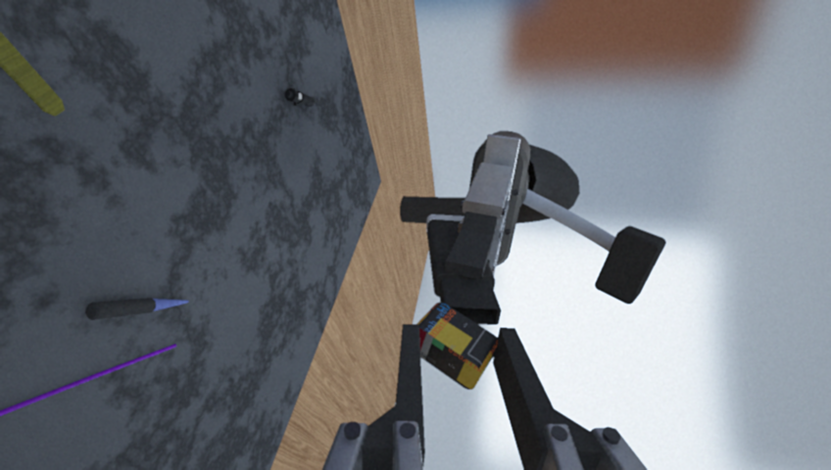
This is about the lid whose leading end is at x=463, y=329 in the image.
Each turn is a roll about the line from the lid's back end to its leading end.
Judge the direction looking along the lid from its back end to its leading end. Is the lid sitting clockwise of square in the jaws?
yes
